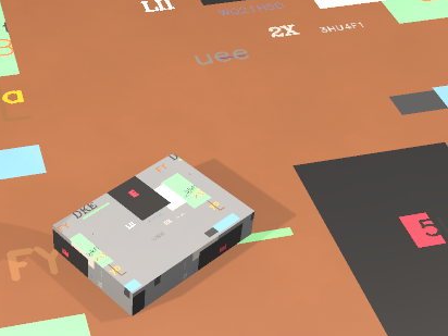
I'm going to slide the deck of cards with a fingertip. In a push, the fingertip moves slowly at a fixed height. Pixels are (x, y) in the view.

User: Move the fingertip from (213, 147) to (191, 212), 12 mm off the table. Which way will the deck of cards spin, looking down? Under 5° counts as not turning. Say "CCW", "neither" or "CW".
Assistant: CW
